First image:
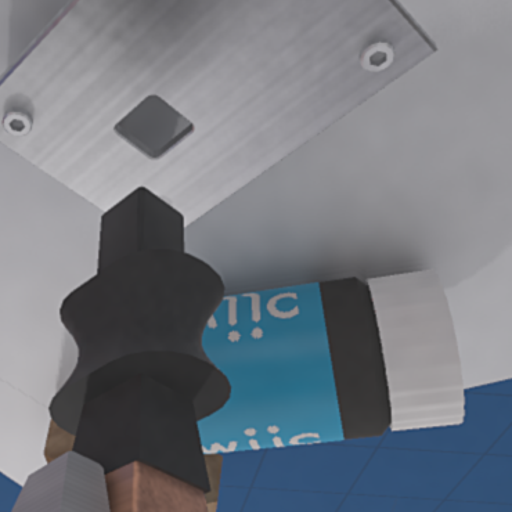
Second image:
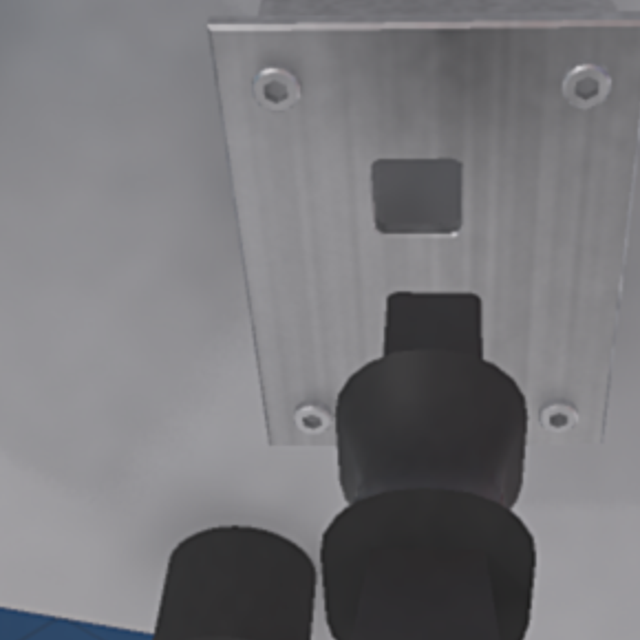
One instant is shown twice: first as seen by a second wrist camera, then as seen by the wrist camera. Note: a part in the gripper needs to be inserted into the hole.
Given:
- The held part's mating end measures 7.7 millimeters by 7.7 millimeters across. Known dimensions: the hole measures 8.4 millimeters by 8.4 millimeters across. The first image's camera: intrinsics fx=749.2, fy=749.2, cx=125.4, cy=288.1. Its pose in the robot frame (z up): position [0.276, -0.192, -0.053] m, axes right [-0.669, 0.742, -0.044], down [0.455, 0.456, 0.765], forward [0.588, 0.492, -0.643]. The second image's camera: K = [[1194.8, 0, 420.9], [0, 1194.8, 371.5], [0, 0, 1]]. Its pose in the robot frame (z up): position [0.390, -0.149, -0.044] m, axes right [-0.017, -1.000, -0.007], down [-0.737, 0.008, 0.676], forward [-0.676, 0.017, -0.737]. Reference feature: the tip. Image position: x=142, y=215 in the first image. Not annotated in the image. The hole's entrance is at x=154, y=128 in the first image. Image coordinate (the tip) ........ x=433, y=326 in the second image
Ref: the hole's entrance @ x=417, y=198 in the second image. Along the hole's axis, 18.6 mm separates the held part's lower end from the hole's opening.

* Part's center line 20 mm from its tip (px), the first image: x=139, y=346
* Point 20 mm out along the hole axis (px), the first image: x=150, y=229
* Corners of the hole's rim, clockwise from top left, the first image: x=112, y=129, x=153, y=93, x=196, y=128, x=154, y=161
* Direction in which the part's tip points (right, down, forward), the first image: [0.03, -0.77, 0.63]
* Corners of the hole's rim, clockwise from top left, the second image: x=371, y=161, x=462, y=160, x=461, y=234, x=375, y=235
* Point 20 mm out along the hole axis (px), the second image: x=415, y=337
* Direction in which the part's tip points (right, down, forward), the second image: [0.02, -0.68, 0.74]
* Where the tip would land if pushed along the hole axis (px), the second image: x=433, y=199
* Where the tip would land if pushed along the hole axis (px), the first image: x=146, y=122
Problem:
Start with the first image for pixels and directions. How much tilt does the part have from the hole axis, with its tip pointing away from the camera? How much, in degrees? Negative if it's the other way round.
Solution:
-1
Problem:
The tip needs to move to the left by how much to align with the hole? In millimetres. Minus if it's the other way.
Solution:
-1
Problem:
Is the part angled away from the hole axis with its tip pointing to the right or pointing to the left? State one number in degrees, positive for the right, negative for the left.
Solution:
-1
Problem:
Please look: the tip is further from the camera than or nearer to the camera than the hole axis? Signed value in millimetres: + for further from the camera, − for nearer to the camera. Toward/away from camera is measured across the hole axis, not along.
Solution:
-1
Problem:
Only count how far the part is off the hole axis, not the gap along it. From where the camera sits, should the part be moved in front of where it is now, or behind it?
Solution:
behind
